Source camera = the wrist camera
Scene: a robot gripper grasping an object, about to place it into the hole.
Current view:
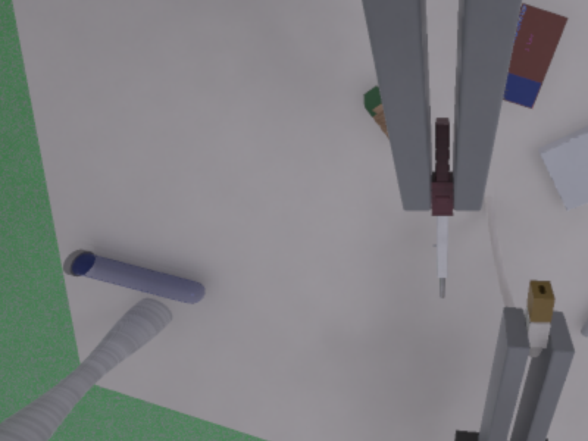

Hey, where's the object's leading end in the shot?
(442, 294)
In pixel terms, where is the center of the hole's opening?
(542, 289)
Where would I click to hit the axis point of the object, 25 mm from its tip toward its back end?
(442, 229)
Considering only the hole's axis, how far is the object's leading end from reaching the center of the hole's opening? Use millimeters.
2 mm
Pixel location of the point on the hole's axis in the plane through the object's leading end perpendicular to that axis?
(543, 283)
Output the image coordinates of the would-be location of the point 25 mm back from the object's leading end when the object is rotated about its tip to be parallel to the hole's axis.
(442, 229)
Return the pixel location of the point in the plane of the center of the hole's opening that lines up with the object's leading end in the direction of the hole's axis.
(442, 300)
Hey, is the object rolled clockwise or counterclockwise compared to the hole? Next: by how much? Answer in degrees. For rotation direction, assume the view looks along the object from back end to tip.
Unclear from this view: probably between 17 degrees clockwise and 27 degrees counterclockwise. A closer look or another angle would help.
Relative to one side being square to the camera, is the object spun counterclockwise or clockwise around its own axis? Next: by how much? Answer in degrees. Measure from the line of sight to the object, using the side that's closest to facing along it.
Can't tell exactly from this view: probably between 31 degrees clockwise and 14 degrees counterclockwise. I'd look again from closer, or from another side.
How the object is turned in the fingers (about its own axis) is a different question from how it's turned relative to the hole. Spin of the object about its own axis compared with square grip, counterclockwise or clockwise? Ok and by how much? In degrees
Can't tell exactly from this view: somewhere between 6 degrees clockwise and 38 degrees counterclockwise. I'd look again from closer, or from another side.
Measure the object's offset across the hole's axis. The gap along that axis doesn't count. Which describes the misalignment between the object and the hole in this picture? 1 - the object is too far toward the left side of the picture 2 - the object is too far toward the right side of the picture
1
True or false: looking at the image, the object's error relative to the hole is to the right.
False
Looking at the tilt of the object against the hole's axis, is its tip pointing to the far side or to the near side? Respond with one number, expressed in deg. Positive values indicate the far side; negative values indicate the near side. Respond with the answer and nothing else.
0
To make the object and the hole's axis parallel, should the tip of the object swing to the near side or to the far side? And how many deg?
0 degrees
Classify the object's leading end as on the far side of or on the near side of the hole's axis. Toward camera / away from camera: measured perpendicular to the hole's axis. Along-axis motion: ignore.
near side
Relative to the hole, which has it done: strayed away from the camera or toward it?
toward
